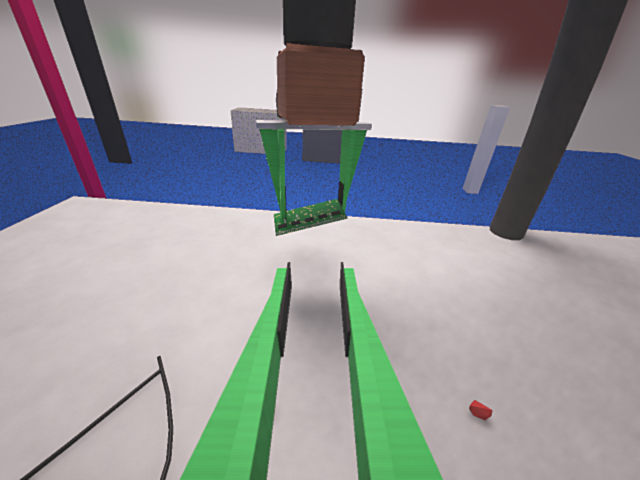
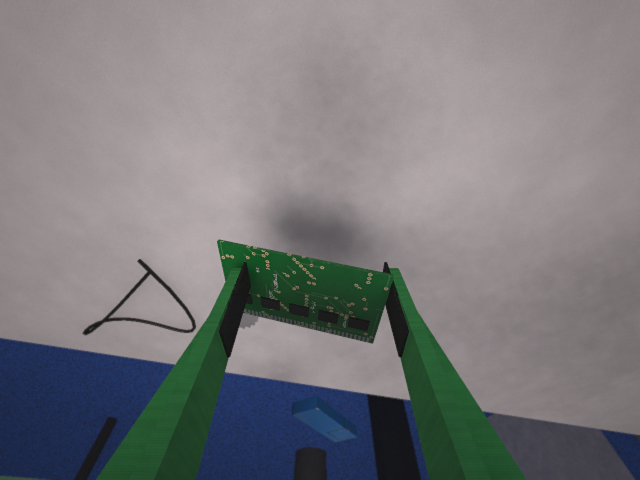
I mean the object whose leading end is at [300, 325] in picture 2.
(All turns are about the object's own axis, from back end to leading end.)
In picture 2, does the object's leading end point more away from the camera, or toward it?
Away
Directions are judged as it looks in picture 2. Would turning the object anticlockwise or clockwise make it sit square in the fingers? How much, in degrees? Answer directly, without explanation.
Anticlockwise, 13°
